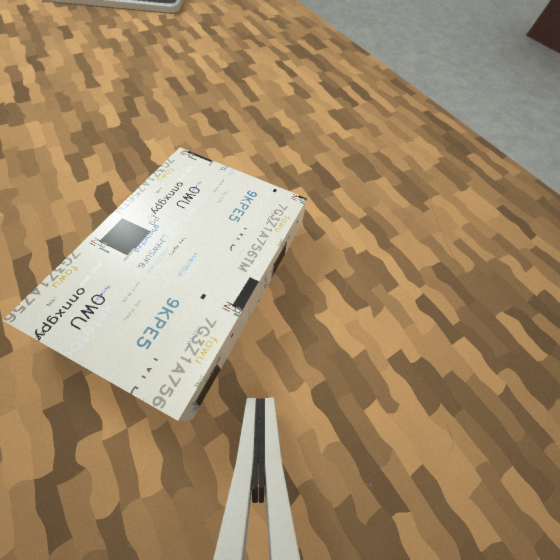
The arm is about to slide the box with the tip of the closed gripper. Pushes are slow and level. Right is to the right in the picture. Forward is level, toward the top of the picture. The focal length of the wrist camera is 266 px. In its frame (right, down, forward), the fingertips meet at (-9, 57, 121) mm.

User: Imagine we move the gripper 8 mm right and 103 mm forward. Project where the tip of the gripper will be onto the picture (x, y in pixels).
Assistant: (278, 225)

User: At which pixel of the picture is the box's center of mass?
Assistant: (185, 262)

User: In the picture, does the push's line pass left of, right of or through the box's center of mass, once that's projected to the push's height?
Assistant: Right of it

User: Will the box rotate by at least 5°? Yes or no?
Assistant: Yes
